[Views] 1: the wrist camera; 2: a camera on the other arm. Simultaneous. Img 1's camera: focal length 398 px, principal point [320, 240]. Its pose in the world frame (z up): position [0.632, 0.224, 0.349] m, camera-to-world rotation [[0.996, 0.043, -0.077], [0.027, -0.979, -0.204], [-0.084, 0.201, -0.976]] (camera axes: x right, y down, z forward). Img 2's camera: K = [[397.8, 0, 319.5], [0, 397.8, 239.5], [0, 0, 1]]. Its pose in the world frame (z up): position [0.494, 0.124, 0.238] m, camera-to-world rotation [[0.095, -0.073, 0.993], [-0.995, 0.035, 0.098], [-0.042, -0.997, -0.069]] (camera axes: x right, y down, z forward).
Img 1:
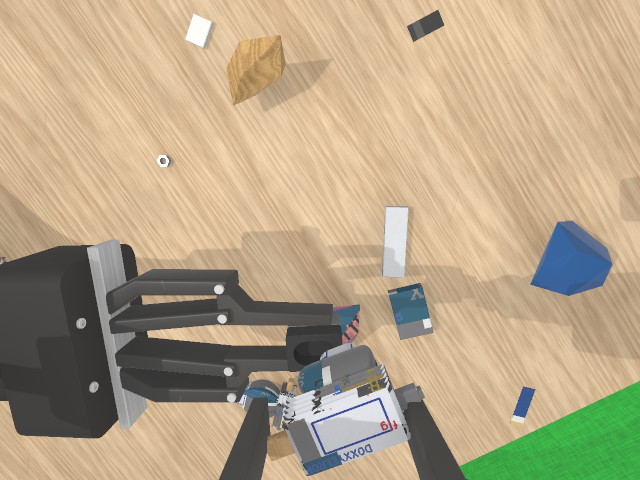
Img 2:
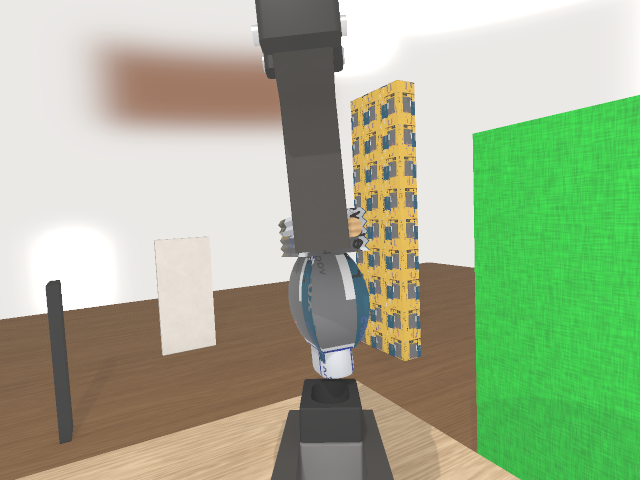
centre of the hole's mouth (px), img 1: [314, 353]
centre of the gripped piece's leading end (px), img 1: [340, 358]
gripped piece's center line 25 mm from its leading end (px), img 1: [343, 385]
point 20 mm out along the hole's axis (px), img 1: [314, 377]
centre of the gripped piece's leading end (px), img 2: [333, 369]
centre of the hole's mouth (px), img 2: [330, 391]
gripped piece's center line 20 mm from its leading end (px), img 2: [327, 313]
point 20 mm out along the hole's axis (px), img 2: [329, 329]
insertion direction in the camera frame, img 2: [0.02, 1.00, -0.01]
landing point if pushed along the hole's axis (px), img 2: [333, 379]
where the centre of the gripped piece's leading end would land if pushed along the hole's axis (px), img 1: [340, 354]
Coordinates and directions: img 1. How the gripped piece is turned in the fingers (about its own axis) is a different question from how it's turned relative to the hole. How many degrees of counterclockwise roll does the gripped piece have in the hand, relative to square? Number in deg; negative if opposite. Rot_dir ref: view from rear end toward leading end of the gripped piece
+19
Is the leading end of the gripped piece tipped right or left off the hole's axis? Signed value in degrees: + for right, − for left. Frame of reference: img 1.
0
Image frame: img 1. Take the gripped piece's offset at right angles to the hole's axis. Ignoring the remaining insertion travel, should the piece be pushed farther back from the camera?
No.
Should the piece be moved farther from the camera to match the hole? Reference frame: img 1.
No
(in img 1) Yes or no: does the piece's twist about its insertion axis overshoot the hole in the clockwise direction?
No
